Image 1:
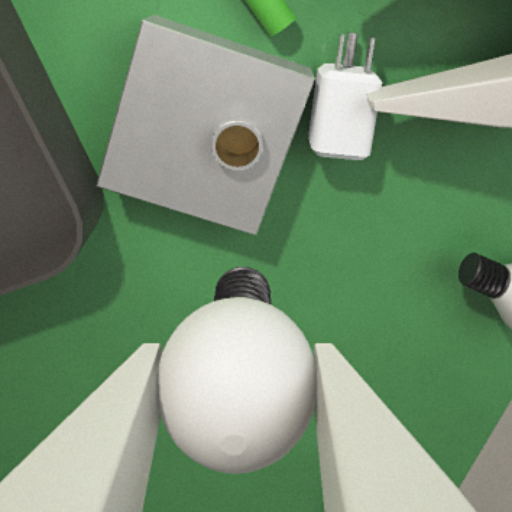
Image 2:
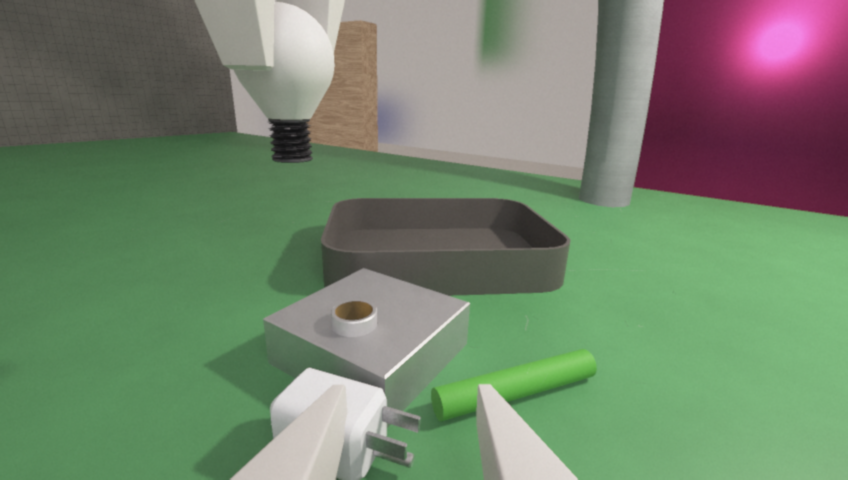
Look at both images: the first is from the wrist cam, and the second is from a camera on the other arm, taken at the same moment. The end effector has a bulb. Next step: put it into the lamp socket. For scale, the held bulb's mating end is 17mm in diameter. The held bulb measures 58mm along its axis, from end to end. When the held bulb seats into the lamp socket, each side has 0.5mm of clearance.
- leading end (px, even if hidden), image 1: (243, 289)
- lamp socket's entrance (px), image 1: (237, 146)
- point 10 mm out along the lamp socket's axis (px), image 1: (236, 154)
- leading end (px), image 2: (292, 160)
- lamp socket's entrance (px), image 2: (354, 310)
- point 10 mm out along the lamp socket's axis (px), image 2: (353, 291)
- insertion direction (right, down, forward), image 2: [-0.03, 0.94, 0.34]
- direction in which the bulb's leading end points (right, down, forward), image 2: [-0.03, 0.94, 0.33]
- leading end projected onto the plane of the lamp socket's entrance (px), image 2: (304, 307)
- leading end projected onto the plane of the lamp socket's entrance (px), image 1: (248, 198)

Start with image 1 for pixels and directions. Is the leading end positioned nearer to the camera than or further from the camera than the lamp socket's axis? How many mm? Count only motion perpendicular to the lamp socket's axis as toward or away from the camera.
22.9 mm further

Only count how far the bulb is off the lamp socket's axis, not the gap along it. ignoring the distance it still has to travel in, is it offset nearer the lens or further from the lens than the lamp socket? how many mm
further from the lens, 22.9 mm

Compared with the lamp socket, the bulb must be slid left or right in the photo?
Left

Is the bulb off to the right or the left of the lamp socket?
It's off to the right.

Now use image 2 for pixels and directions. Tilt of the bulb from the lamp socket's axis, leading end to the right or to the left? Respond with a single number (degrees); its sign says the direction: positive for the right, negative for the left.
0
